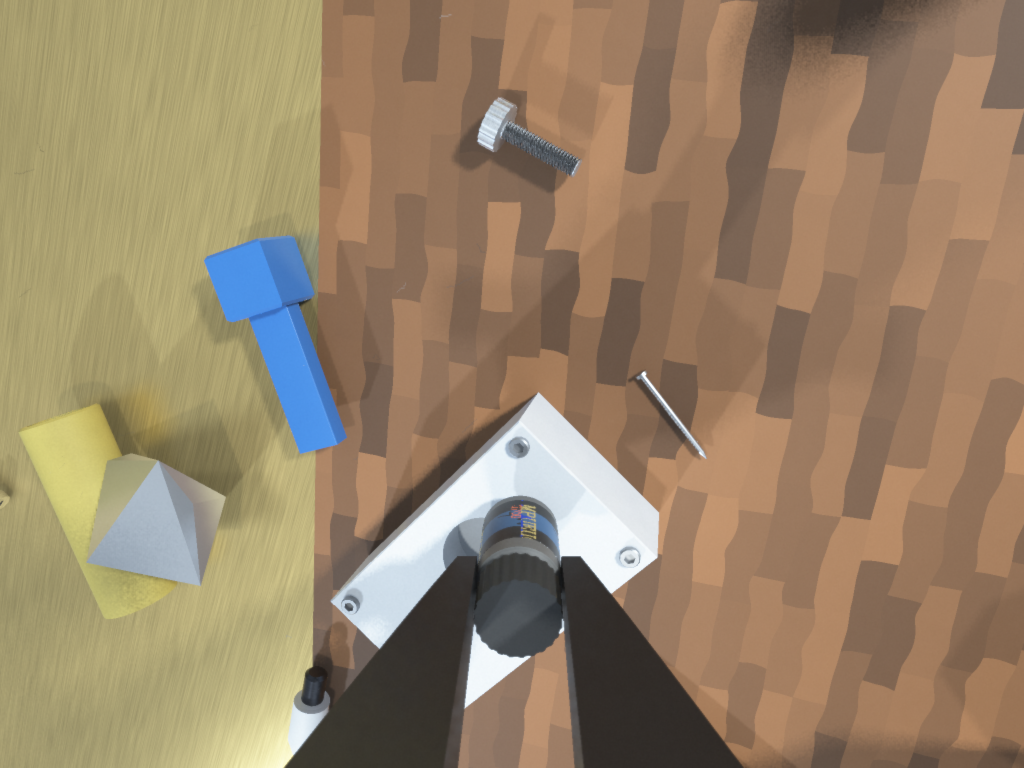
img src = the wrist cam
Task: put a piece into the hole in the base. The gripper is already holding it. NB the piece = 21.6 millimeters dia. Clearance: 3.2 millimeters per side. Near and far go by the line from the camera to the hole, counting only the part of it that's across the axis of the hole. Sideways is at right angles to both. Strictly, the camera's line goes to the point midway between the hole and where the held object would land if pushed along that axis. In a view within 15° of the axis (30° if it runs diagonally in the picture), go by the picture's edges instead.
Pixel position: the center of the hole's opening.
(486, 559)
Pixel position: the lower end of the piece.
(520, 526)
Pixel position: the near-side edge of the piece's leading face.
(532, 501)
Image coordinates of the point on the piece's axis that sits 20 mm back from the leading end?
(519, 562)
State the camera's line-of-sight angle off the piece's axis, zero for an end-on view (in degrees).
27 degrees
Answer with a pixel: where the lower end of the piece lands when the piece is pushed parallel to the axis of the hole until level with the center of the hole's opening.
(523, 519)
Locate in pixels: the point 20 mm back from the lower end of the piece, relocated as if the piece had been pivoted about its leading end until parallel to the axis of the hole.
(504, 560)
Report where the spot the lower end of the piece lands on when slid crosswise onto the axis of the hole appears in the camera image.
(482, 567)
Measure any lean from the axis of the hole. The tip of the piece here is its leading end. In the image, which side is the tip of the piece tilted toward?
Left
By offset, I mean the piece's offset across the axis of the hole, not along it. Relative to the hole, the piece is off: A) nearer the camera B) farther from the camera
A
